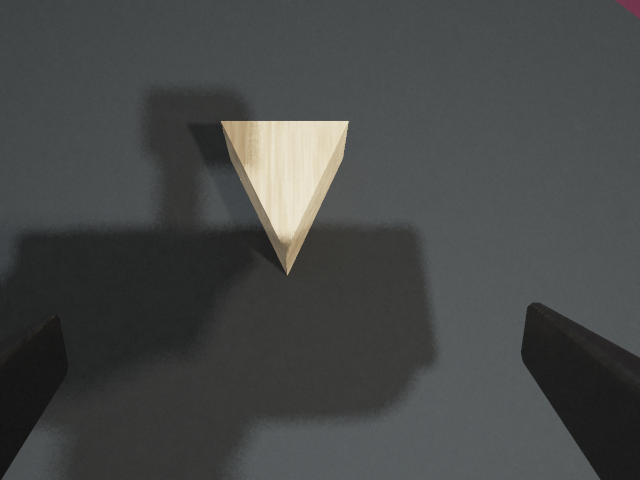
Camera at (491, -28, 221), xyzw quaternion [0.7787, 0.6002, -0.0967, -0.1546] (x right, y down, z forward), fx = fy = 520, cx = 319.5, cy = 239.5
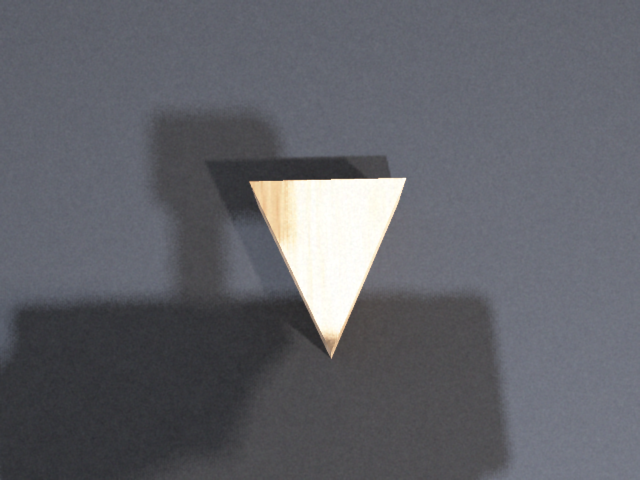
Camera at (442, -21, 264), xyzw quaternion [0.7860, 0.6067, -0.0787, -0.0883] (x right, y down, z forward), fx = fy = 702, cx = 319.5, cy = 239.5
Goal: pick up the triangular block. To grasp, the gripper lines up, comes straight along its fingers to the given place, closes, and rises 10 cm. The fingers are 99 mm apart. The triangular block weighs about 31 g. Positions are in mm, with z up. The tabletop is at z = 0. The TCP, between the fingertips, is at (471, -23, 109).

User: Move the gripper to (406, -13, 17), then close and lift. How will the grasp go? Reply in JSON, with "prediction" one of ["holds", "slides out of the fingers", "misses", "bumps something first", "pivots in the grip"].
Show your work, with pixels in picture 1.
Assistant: Open fingertips: (168, 224) and (401, 220)
Their height above the table: 17 mm
Way in: clear.
The fingers overlap it by 23 mm from their tips.
Width at the pads: 20 mm
Once gripped, the pads press on it about 25° from head-on.
Weight: about 31 g
Center of mass: (286, 179)
The pads can hold that.
Answer: {"prediction": "holds"}

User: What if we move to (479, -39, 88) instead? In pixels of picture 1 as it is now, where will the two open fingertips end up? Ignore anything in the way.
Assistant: (37, 409) and (447, 396)

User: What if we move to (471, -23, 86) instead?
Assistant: (102, 358) and (488, 347)

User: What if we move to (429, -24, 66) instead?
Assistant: (107, 236) and (418, 231)

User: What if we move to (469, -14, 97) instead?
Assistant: (125, 333) and (535, 322)

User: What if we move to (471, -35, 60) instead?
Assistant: (94, 381) and (424, 371)
